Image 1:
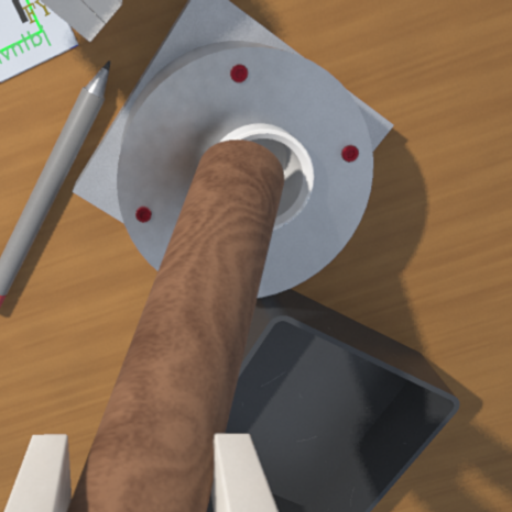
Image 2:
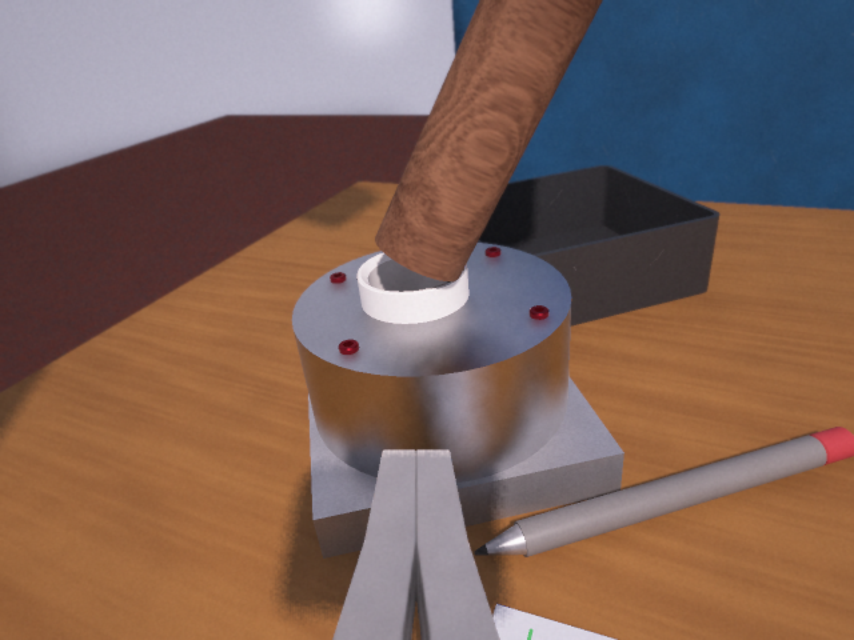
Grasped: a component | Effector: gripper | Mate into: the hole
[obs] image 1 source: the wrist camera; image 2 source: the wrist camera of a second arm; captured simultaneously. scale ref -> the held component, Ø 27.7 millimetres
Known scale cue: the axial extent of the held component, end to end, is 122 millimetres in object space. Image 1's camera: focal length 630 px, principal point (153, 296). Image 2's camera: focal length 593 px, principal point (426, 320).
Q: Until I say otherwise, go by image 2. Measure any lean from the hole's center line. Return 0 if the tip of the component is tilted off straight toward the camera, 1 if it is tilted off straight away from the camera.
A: 0
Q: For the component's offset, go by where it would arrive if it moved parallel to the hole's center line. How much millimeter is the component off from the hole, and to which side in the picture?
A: 2 mm to the right
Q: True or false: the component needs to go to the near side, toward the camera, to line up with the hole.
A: False
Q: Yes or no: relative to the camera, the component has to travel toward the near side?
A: No
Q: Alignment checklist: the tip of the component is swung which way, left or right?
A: left
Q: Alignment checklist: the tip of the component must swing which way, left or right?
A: right
